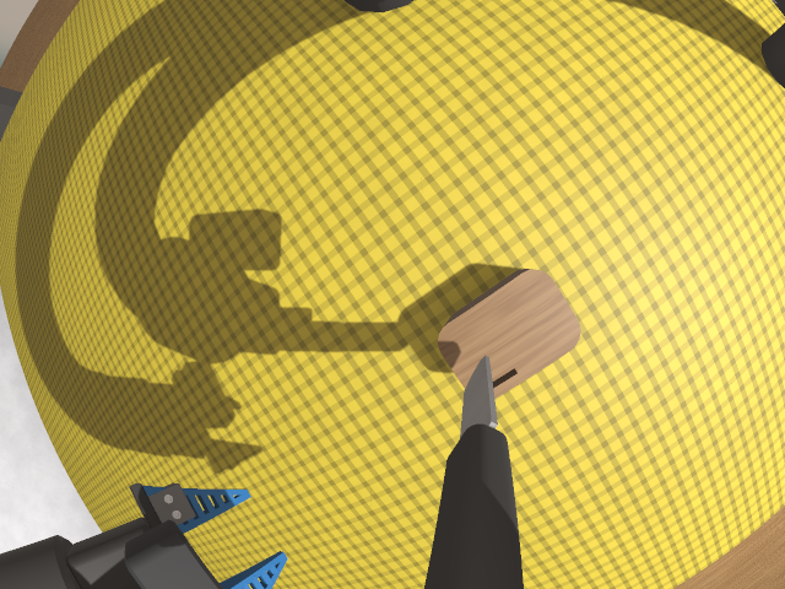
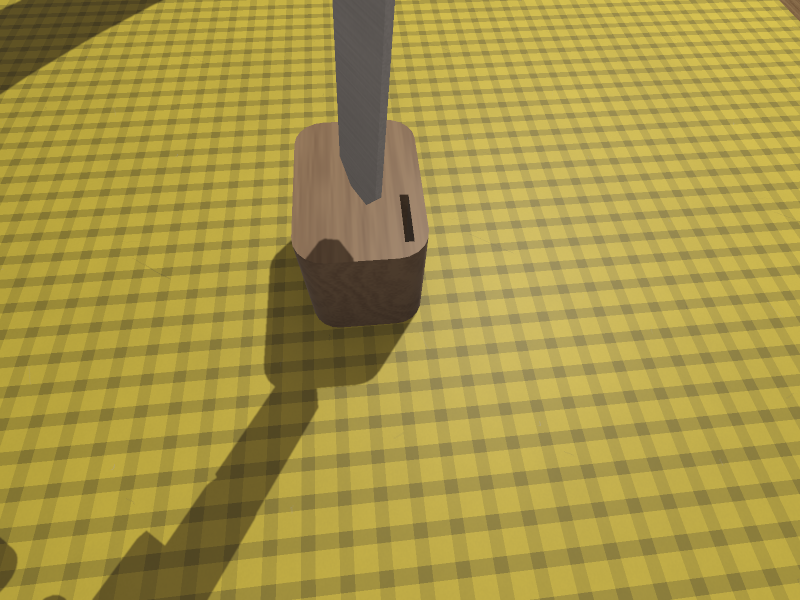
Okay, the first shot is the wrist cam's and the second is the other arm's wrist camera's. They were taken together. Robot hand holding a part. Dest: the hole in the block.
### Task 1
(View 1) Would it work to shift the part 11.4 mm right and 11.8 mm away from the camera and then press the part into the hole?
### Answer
No. Swing the part's back end 3° toward the camera, pivoting on its tip. Turn it 29° clockwise, as seen from its back end. Then make that move, and slide it straight in.
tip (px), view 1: [476, 369]
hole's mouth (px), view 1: [498, 381]
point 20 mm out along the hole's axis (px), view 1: [500, 393]
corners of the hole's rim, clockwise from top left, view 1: [480, 389], [514, 368], [517, 373], [483, 394]
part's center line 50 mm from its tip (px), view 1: [476, 414]
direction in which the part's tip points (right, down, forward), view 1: [0.21, -0.11, 0.97]
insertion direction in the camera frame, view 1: [0.24, -0.06, 0.97]
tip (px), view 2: [359, 194]
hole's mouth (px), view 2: [406, 217]
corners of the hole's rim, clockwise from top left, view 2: [399, 194], [408, 194], [414, 241], [405, 242]
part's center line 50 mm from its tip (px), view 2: [360, 35]
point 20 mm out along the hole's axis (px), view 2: [408, 176]
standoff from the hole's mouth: 17.0 mm
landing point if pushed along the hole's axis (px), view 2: [362, 228]
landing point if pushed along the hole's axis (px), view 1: [477, 360]
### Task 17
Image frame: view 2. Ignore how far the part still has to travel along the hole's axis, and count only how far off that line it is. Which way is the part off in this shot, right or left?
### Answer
It's off to the left.
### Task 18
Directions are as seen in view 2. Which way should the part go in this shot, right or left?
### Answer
It should go right.
